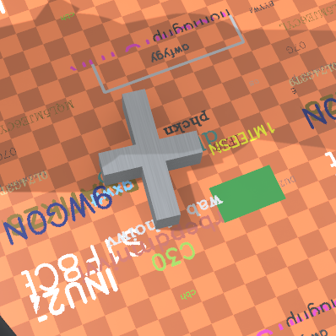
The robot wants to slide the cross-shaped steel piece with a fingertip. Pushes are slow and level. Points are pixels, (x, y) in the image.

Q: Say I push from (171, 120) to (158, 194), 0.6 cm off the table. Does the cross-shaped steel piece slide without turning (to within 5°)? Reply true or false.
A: false
